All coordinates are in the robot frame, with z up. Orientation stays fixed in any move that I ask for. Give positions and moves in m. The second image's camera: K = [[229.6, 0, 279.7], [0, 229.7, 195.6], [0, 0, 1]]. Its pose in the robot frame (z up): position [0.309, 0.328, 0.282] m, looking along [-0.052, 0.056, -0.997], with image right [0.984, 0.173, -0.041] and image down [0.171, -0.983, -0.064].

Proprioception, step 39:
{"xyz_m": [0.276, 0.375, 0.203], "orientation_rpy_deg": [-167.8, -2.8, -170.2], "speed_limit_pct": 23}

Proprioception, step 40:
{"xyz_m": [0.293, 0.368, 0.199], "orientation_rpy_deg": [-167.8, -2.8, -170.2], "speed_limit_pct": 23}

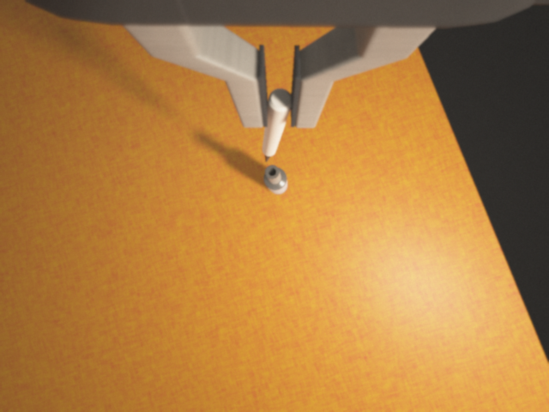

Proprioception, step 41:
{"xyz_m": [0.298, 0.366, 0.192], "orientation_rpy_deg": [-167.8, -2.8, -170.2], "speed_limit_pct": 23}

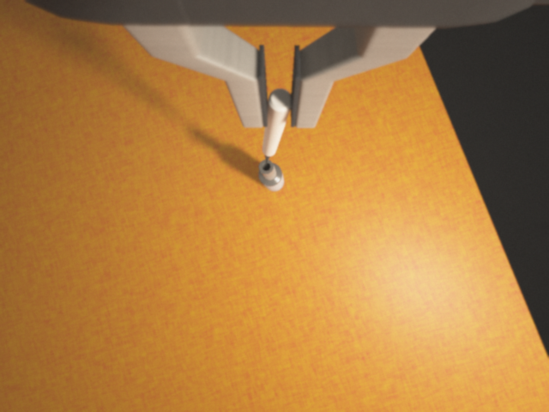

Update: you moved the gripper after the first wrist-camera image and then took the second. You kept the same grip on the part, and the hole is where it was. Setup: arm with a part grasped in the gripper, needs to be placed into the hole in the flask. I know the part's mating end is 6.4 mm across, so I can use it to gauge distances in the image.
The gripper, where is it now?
[0.298, 0.366, 0.192]
